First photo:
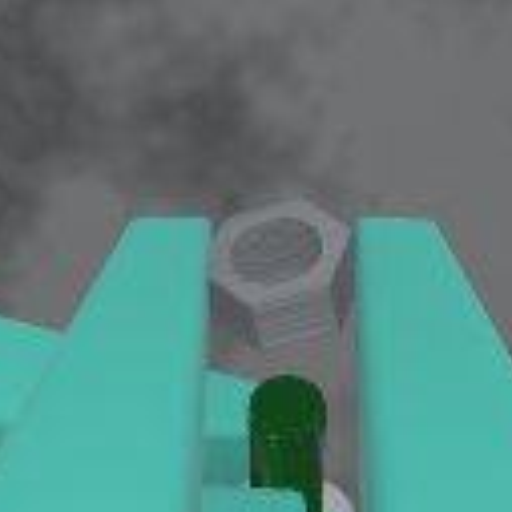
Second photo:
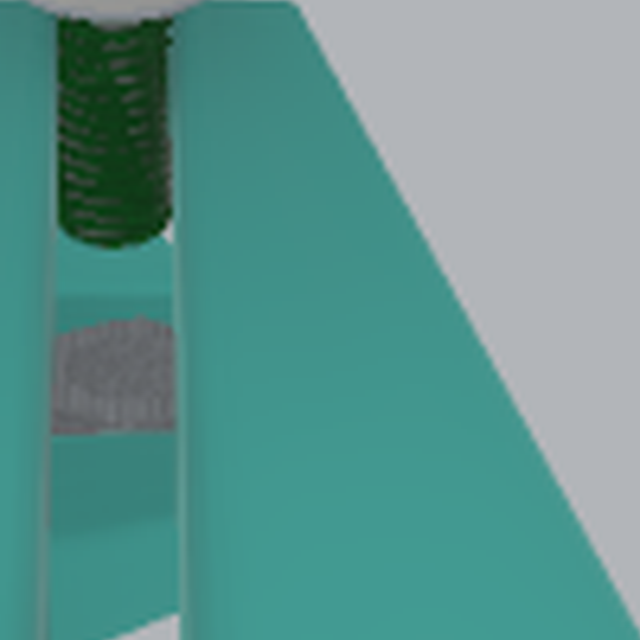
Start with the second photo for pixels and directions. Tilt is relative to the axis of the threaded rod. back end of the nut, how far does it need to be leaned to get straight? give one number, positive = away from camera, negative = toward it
+10°
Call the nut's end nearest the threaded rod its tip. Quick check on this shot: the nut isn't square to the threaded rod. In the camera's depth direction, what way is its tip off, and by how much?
Away from the camera, 10°
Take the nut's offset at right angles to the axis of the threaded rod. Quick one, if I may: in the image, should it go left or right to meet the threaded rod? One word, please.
left
